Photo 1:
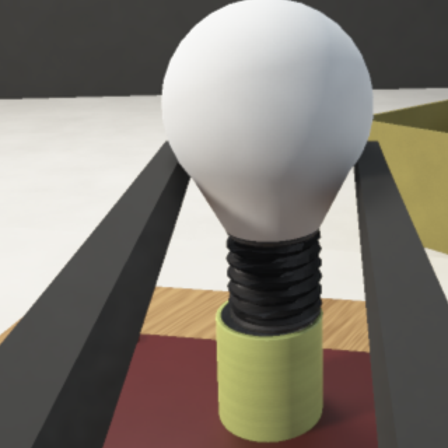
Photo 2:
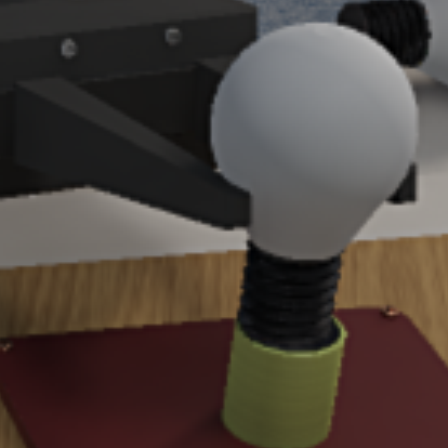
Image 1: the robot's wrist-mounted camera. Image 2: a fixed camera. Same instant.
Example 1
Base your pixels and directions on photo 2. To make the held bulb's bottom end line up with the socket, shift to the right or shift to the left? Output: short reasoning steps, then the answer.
Bottom at (283, 324), socket at (290, 326)
Gap along the axis ≈ 0.5 mm
Pushed straight in, it lands at (283, 326)
Its miss has a component of 7.3 px to the left
Scale that way ≈ 3.77 px/mm
Offset = 7.3 / 3.77 = 1.9 mm
Answer: right
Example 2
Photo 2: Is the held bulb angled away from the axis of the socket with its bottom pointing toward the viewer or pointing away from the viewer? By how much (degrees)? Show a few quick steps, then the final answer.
Bottom at (283, 324)
50 mm back along its center line: (309, 153)
If it were straight, that would be at (309, 156)
The difference has a component of 2.7 px away from the viewer
At about 1.71 px/mm, that's 2.7 / 1.71 = 1.6 mm
Its rear end leans asin(1.6 / 50) = 2° that way, so its bottom points toward the viewer
Answer: toward, 2 degrees
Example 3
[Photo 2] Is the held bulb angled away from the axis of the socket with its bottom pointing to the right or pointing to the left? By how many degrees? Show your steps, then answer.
Bottom at (283, 324)
50 mm back along its center line: (309, 153)
If it were straight, that would be at (309, 156)
The difference has a component of 0.1 px to the right
At about 3.92 px/mm, that's 0.1 / 3.92 = 0.0 mm
Its rear end leans asin(0.0 / 50) = 0° that way
Answer: 0 degrees
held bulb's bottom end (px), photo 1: (275, 311)
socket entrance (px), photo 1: (269, 311)
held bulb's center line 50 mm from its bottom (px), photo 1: (269, 134)
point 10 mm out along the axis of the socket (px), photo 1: (269, 278)
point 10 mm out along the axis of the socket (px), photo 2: (295, 294)
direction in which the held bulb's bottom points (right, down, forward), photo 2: [-0.08, 0.86, 0.51]
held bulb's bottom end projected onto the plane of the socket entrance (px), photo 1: (275, 313)
